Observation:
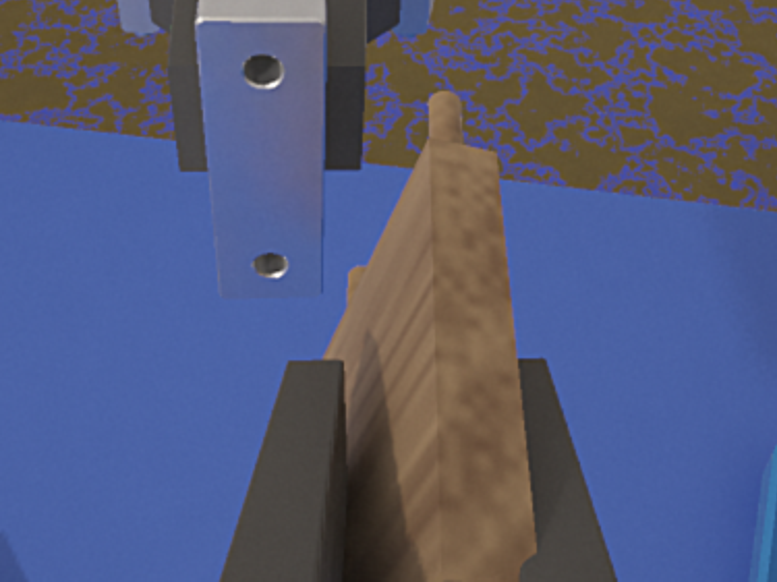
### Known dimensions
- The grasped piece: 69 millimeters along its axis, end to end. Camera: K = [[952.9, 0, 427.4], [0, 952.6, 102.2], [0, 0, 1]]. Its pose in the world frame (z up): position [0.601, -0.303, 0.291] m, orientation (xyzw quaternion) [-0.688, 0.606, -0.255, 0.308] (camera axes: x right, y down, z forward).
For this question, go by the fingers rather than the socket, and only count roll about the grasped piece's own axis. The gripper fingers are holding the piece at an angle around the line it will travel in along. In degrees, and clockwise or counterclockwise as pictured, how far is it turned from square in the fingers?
19 degrees, clockwise
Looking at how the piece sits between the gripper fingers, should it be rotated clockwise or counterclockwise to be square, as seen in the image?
Counterclockwise
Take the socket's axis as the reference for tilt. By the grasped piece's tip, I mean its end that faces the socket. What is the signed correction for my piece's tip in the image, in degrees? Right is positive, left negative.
-4°
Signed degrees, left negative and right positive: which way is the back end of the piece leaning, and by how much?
-4°
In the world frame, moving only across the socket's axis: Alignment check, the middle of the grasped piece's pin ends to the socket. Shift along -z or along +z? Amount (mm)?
1.9 mm +z
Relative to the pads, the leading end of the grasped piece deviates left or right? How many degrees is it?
0°
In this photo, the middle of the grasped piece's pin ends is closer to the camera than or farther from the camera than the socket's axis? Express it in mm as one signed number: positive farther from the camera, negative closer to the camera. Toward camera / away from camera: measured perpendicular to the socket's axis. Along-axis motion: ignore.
+0.4
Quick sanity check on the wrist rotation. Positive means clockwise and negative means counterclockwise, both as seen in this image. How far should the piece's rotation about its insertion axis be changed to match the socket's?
-14°
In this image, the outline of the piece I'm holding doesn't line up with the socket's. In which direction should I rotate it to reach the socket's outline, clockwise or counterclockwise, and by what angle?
Counterclockwise, 14°.
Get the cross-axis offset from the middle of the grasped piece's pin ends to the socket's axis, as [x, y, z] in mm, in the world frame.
[-4.8, 20.5, 1.9]
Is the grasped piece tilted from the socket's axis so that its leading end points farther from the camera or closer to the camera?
Closer
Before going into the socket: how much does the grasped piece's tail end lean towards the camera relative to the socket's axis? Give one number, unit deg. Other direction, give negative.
-4
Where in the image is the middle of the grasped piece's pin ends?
[399, 193]
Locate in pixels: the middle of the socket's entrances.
[266, 176]
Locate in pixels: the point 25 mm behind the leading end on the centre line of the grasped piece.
[399, 326]
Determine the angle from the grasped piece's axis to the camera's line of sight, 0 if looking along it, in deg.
48
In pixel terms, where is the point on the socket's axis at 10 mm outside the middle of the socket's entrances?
[264, 221]
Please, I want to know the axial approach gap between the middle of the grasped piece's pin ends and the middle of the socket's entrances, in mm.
4.7
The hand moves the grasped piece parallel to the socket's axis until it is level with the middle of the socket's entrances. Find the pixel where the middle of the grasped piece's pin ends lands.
[397, 173]
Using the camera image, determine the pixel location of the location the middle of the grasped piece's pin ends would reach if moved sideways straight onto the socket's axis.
[265, 197]
